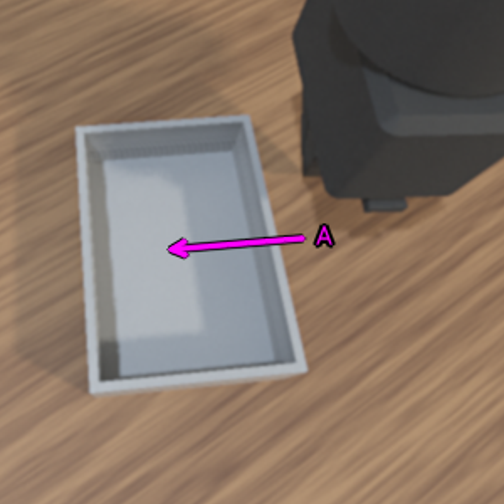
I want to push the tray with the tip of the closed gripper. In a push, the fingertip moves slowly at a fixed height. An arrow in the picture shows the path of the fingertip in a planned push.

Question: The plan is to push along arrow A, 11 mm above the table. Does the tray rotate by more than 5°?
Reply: No

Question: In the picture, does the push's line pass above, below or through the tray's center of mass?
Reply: Through it

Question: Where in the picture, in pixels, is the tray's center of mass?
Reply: [175, 251]

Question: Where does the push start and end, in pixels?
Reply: From [302, 238] to [171, 249]
